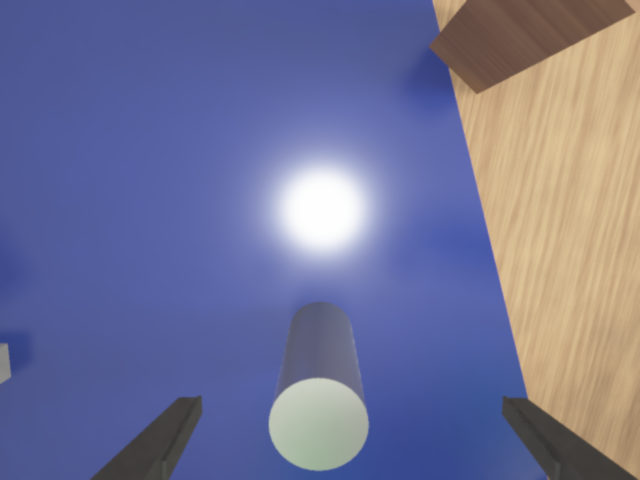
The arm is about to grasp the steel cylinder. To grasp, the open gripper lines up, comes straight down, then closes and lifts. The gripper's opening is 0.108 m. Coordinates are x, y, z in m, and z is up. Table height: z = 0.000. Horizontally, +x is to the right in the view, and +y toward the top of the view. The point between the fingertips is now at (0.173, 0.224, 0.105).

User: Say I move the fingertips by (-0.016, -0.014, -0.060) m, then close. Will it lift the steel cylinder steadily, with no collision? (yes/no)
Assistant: yes

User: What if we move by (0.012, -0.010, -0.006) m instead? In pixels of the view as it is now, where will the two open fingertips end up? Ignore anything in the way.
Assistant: (240, 419) and (526, 420)

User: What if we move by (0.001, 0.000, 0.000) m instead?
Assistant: (206, 404) and (506, 404)

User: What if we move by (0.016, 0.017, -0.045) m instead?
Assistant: (263, 317) and (500, 317)

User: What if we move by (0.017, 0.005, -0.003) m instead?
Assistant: (251, 387) and (546, 388)
